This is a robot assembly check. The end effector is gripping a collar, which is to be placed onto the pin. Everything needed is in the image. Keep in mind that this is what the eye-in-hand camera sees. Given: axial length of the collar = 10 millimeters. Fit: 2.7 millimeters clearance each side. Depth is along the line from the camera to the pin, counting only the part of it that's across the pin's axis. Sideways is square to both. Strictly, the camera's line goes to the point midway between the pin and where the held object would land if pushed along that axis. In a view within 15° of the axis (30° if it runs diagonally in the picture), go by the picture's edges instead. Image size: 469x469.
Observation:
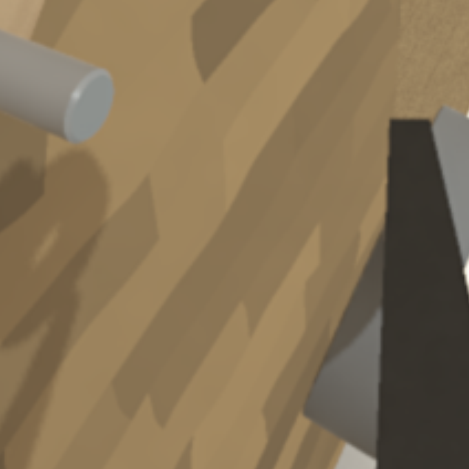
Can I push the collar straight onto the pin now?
Not yet. Swing the collar's rear end 6° up in the image and 10° closer to the camera, pivoting on its leading end. Shift the collar 3.2 mm up in the image and 2.2 mm farther from the camera. Then guide it straight on.
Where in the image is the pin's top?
[93, 107]
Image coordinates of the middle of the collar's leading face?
[375, 251]
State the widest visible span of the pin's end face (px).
70 px
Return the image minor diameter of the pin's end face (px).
33 px
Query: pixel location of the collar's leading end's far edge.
[380, 248]
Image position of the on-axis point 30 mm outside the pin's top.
[266, 178]
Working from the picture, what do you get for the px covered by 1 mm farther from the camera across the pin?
3.3
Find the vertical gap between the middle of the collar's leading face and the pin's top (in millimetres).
48.1 mm
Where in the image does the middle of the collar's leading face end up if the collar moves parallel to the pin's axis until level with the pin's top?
[77, 125]
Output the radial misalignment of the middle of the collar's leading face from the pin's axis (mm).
3.9 mm
